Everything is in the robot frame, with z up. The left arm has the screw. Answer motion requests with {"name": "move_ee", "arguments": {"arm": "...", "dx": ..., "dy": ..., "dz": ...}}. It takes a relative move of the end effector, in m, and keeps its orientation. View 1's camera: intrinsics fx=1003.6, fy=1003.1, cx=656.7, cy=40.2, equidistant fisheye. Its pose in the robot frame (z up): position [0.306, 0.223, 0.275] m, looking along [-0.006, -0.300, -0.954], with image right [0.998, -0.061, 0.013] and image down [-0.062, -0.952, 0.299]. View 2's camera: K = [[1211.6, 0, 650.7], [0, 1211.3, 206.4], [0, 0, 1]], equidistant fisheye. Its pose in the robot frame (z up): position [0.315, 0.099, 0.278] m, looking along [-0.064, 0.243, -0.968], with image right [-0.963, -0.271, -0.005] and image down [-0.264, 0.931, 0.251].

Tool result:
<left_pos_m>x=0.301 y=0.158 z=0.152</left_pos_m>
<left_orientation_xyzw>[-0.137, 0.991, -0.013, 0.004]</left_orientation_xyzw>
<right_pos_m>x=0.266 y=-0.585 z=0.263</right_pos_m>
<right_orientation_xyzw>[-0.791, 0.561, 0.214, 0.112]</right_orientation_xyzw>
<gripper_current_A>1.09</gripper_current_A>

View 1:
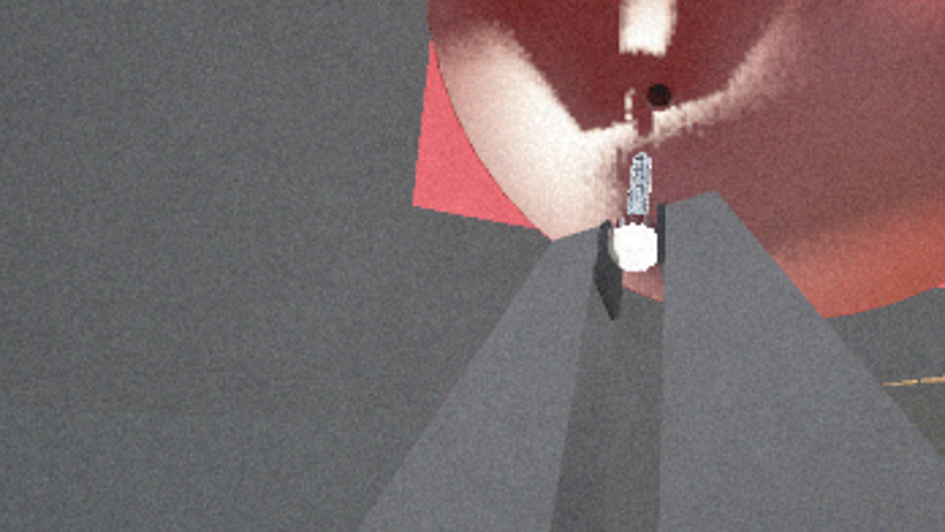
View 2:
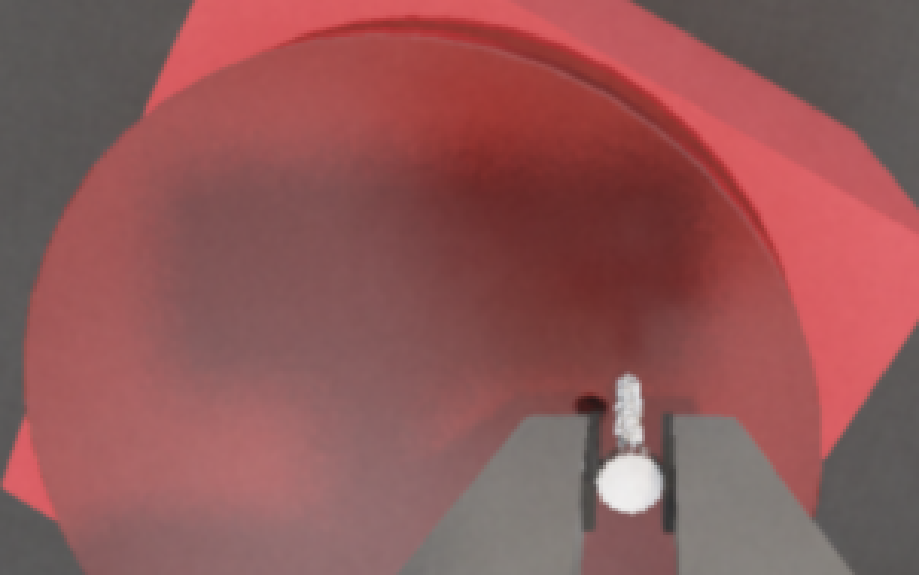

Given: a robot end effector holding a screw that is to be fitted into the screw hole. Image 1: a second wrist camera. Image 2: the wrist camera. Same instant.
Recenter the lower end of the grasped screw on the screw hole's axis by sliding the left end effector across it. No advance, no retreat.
{"name": "move_ee", "arguments": {"arm": "left", "dx": 0.003, "dy": 0.008, "dz": 0.000}}
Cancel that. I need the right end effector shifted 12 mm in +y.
{"name": "move_ee", "arguments": {"arm": "right", "dx": 0.000, "dy": 0.012, "dz": 0.000}}
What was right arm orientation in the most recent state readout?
[-0.791, 0.561, 0.214, 0.112]
